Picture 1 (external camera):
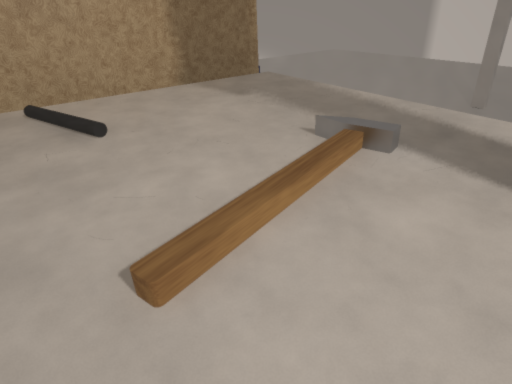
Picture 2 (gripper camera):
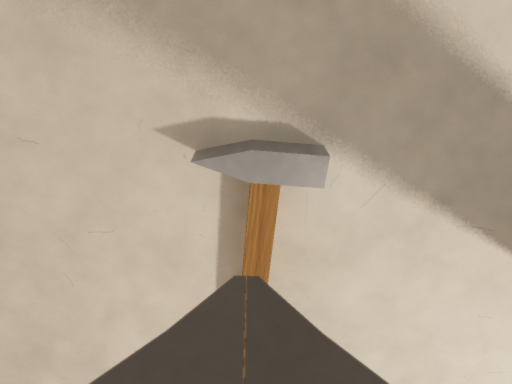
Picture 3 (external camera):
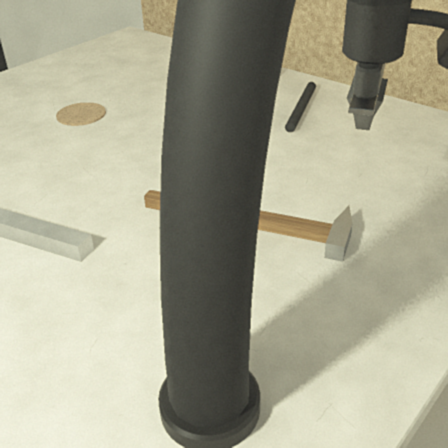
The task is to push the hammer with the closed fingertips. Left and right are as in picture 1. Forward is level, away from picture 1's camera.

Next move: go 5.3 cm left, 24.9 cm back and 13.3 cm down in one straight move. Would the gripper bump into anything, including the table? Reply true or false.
false
